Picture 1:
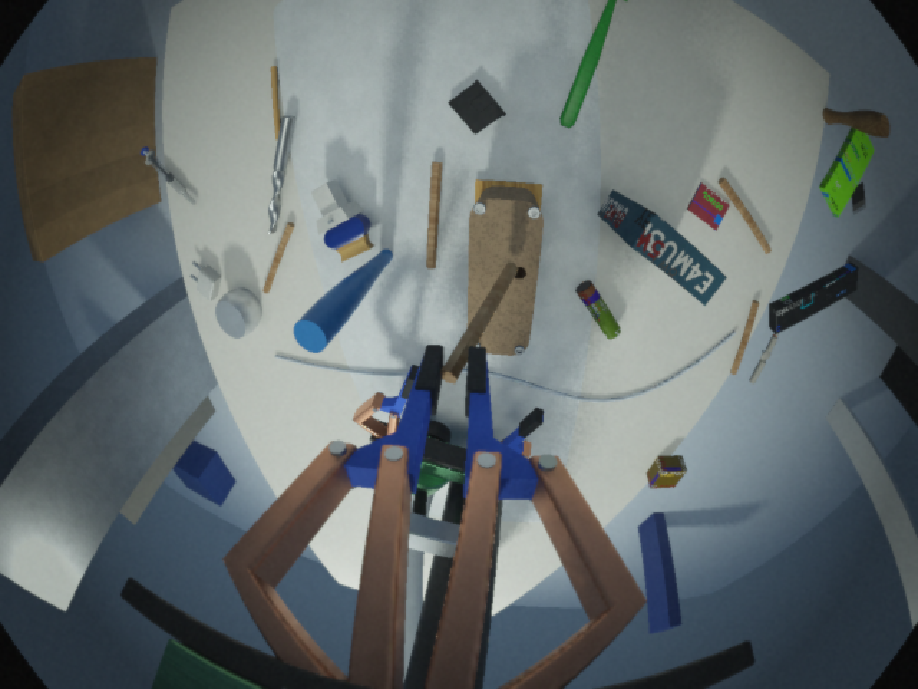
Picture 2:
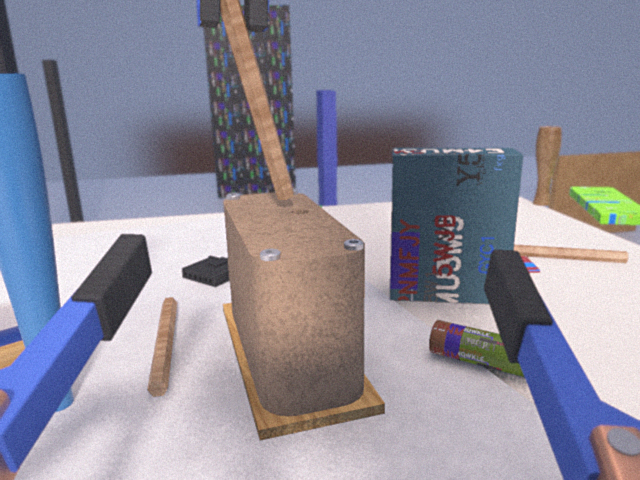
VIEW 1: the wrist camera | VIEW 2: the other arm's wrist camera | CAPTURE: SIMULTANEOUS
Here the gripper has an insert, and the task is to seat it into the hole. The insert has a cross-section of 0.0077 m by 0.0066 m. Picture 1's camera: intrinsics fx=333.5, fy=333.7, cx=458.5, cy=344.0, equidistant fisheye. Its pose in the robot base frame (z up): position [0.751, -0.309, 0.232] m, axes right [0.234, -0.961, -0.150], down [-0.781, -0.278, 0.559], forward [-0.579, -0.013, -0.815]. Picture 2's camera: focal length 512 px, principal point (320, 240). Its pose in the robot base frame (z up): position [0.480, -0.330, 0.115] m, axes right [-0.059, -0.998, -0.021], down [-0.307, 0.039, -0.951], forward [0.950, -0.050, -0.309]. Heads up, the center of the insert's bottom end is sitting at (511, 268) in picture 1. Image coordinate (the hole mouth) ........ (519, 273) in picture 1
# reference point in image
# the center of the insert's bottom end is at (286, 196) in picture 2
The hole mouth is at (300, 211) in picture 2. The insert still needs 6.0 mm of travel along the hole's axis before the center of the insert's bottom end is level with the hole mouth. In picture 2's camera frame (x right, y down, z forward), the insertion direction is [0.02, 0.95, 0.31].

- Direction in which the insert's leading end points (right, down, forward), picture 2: [0.22, 0.81, 0.54]
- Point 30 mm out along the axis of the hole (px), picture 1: (520, 297)
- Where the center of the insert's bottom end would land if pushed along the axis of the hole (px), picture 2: (286, 210)

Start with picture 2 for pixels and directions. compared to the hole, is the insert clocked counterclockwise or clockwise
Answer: counterclockwise

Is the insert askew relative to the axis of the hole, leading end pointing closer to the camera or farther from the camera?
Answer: Farther
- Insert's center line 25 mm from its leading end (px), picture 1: (496, 294)
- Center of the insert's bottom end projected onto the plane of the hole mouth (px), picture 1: (512, 264)
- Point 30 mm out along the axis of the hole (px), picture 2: (297, 138)

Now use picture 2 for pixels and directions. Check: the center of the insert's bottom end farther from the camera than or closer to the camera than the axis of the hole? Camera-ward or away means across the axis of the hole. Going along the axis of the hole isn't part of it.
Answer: Farther

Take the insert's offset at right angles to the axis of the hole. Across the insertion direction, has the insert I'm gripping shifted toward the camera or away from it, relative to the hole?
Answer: It has shifted away from the camera.
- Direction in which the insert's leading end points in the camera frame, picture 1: [0.40, -0.66, 0.63]
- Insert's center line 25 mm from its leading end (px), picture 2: (269, 141)

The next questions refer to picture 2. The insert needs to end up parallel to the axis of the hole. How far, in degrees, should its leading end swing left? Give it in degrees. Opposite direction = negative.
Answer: 12

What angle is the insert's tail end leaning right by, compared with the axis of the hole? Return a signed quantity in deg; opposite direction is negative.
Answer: -12
